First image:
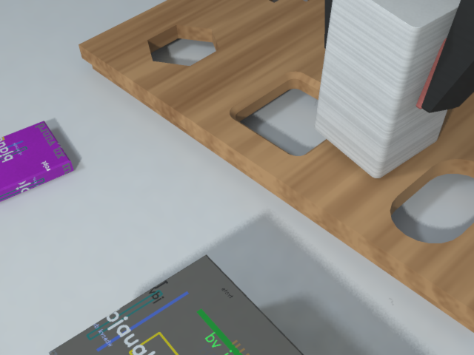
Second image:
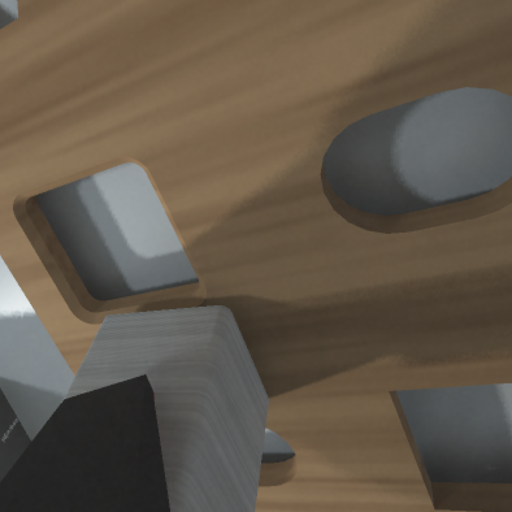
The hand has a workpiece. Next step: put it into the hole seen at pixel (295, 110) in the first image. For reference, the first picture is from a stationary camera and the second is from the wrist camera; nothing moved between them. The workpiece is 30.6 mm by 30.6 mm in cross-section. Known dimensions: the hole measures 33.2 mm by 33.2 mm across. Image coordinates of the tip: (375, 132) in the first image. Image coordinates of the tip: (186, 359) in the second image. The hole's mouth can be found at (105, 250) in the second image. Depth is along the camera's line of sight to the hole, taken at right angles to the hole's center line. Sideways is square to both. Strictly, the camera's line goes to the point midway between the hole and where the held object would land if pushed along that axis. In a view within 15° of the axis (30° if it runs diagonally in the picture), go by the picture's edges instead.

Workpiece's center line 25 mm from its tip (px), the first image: (389, 76)
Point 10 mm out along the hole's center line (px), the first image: (296, 88)
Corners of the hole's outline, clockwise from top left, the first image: (230, 112), (293, 72), (361, 109), (298, 154)
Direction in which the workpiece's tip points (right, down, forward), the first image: [-0.02, 0.65, 0.76]
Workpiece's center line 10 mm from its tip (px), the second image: (174, 396)
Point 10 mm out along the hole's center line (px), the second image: (85, 275)
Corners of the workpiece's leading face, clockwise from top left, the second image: (101, 315), (228, 303), (271, 404), (152, 403)
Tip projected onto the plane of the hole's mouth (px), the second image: (189, 351)
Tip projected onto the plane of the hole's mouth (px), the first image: (374, 138)
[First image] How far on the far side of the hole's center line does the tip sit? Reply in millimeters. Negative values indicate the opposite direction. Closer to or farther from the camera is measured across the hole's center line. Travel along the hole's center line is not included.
-13.1
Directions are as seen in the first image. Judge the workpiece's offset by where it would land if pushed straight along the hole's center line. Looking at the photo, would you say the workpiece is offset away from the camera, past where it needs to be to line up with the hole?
No
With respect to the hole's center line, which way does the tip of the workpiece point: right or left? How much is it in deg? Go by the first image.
4.6 deg left
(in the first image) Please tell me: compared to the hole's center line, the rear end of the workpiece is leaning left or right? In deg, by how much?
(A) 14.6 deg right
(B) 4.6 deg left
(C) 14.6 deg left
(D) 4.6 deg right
D
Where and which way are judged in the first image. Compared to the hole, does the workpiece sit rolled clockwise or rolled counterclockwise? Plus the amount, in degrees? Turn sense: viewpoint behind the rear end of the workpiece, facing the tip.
5.3 deg clockwise
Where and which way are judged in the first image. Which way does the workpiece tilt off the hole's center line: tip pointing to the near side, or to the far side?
Far side
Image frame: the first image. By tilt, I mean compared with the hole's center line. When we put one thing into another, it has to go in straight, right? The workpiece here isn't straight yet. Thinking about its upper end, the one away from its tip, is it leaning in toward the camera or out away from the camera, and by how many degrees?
In toward the camera, 4.1 degrees.
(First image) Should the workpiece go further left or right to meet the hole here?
left
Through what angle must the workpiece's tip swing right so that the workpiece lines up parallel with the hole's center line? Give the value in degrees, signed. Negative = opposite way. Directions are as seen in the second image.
4.4
